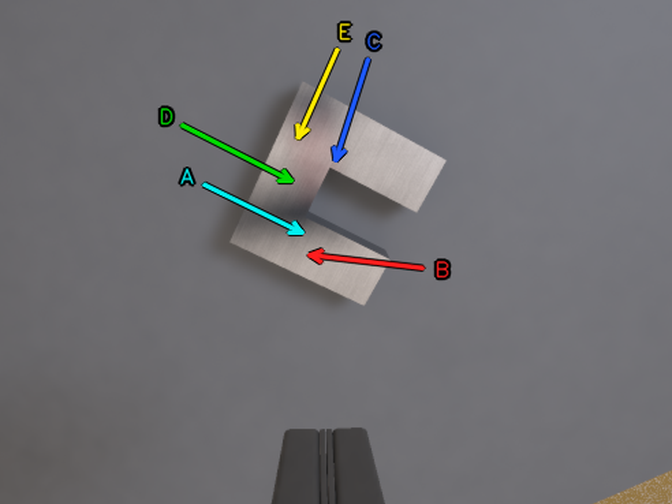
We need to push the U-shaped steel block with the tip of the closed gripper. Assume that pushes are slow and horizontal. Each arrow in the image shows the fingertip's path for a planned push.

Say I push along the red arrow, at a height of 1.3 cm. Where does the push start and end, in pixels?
From [422, 268] to [310, 255]

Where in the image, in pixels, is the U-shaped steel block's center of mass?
[328, 195]

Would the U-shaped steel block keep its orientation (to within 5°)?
No
